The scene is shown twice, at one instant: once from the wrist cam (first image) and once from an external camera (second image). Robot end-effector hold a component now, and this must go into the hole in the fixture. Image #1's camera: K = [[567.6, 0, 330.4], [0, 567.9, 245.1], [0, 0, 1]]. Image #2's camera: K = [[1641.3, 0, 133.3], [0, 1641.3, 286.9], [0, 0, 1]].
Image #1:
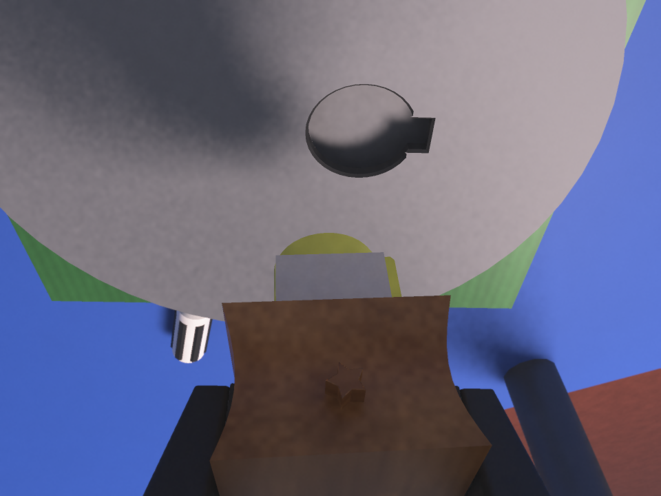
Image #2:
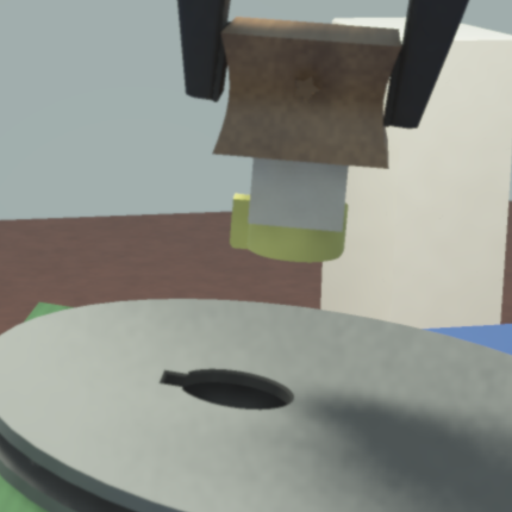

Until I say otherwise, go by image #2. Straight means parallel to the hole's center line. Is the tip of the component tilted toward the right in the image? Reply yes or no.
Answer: yes
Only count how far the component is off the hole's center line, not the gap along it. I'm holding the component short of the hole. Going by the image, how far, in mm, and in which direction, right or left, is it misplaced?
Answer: 8 mm, right
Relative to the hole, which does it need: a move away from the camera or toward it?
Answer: toward
